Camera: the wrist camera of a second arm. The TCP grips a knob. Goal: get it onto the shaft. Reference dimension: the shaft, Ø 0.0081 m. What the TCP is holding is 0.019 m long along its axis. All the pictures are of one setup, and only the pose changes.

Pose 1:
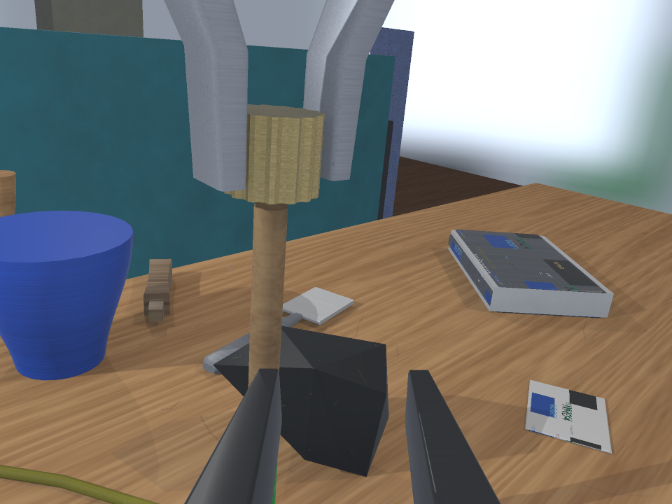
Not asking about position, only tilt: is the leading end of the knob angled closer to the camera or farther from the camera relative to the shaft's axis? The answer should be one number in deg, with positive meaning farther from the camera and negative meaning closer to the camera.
0
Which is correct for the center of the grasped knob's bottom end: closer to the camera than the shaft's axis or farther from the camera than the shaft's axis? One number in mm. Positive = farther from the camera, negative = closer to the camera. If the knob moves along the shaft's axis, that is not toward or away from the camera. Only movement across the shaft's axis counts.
0.0
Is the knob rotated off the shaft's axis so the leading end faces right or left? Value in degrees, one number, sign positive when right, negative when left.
0
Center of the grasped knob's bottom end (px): (271, 191)
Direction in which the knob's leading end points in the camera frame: [-0.08, 0.94, 0.34]
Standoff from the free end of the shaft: 2.4 mm

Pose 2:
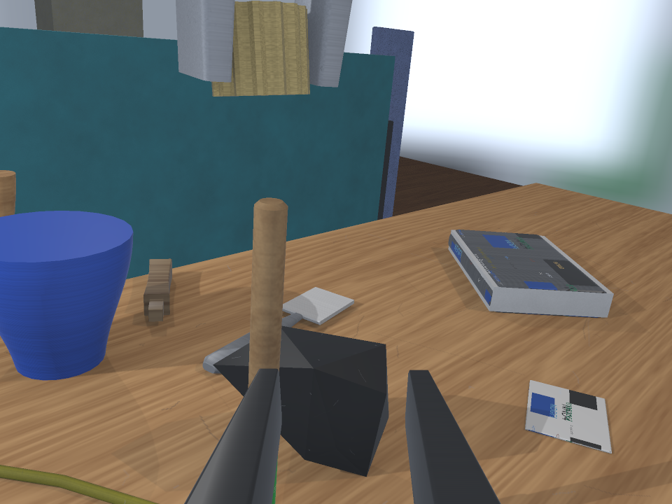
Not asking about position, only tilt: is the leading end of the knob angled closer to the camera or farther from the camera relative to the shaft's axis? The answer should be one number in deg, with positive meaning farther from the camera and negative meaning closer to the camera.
-5
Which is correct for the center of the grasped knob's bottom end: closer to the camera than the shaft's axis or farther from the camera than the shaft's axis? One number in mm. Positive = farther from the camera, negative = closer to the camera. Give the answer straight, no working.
6.0
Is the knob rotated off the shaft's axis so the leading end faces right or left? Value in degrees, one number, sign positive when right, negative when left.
5
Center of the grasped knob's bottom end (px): (261, 95)
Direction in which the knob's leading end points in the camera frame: [0.02, 0.96, 0.27]
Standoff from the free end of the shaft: 23.8 mm

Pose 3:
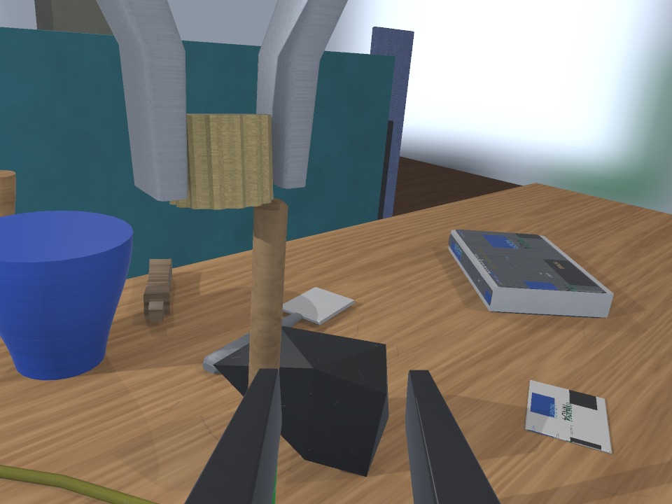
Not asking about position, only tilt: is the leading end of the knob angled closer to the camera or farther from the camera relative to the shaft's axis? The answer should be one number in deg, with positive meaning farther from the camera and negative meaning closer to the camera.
-6
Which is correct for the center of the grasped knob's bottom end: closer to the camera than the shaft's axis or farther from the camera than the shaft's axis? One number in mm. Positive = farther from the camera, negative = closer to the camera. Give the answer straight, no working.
-7.1
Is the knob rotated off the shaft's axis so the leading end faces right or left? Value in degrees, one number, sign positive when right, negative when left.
4
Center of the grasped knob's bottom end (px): (222, 200)
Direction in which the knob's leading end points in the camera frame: [0.00, 0.97, 0.25]
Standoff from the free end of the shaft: 1.6 mm

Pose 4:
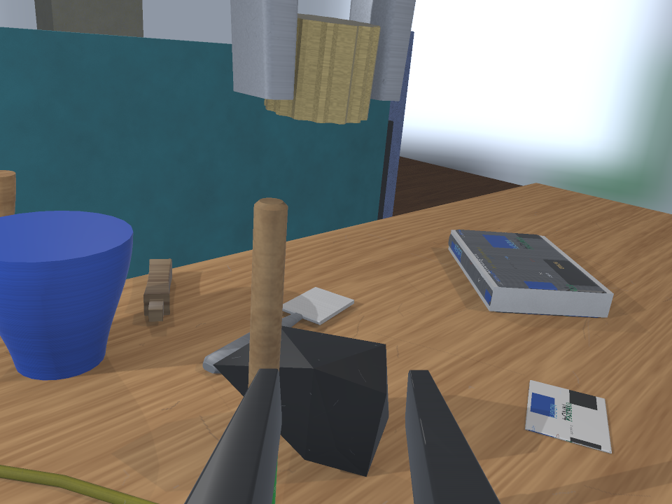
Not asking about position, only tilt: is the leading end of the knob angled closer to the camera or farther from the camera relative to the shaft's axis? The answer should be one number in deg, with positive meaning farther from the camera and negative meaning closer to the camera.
5
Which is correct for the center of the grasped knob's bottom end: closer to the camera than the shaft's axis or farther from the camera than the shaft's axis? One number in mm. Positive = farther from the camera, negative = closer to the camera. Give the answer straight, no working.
-5.0
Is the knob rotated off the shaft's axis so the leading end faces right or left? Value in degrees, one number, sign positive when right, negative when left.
-2
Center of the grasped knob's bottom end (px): (316, 111)
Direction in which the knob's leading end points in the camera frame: [-0.12, 0.90, 0.42]
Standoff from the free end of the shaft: 22.3 mm

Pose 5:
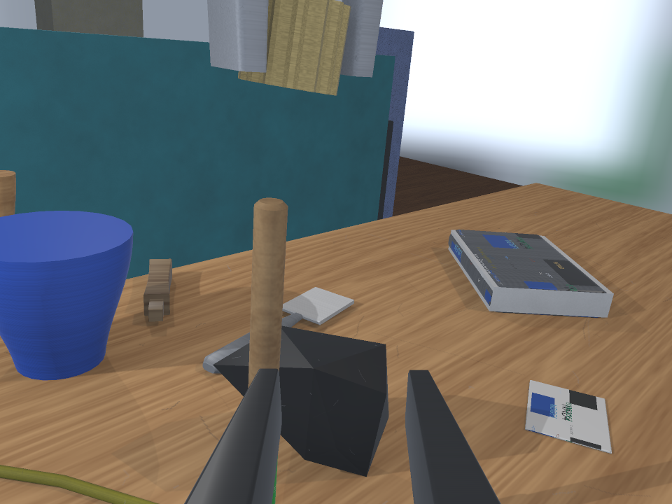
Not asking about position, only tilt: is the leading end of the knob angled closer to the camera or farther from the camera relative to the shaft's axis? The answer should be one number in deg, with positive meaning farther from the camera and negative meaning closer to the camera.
-3
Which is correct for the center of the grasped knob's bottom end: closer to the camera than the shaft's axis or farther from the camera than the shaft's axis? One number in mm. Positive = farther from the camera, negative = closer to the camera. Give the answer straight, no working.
2.3
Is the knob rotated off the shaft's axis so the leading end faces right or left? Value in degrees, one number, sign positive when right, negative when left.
-5
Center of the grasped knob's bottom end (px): (287, 87)
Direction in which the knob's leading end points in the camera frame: [-0.17, 0.95, 0.28]
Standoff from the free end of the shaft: 26.4 mm

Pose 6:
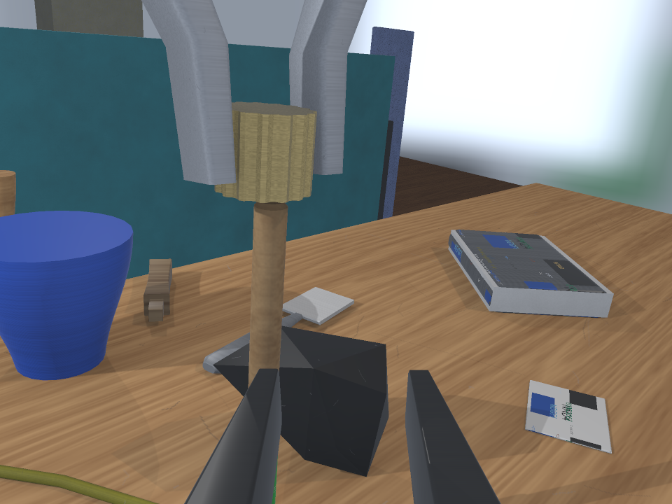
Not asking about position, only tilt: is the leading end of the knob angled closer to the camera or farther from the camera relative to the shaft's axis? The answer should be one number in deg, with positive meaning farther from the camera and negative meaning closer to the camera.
0
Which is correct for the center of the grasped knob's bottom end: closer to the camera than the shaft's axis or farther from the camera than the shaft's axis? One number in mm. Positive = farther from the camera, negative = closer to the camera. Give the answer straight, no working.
-1.3
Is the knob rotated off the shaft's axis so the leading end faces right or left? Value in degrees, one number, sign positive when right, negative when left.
0
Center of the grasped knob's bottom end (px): (263, 189)
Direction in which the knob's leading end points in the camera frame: [-0.08, 0.94, 0.34]
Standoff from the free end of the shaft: 3.0 mm

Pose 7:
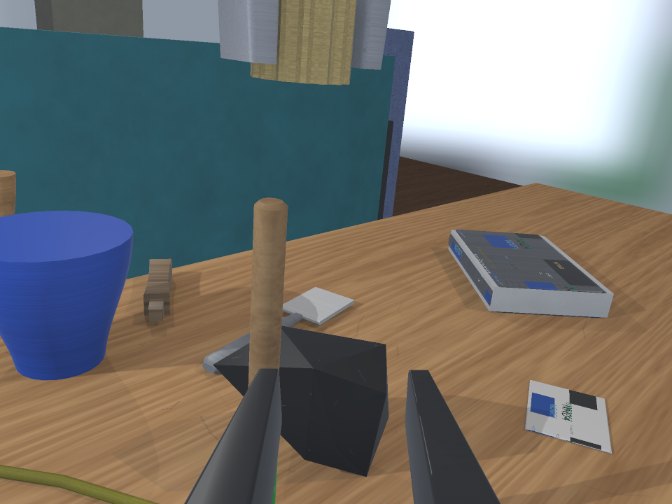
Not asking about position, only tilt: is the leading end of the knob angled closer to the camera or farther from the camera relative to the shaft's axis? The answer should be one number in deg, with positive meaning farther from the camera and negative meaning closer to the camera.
0
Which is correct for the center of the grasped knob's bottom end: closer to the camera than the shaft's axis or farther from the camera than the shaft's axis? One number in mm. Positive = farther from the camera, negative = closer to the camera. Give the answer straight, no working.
3.2
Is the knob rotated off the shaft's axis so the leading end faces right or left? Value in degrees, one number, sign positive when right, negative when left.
0
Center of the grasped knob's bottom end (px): (300, 79)
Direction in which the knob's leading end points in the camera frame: [-0.08, 0.94, 0.34]
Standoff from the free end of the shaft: 28.2 mm

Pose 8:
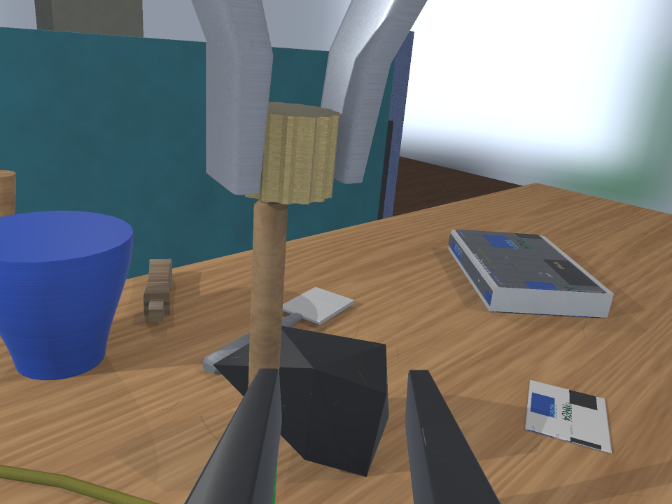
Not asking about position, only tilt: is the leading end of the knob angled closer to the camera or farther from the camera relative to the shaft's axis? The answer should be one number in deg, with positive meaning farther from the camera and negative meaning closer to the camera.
1
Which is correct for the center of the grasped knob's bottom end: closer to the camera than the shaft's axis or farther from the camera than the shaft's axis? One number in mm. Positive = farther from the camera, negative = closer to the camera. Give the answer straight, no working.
-1.7
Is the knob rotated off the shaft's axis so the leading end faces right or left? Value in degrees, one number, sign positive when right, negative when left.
-1
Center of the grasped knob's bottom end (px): (284, 190)
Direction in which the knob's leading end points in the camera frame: [-0.09, 0.93, 0.36]
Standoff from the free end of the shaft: 3.2 mm
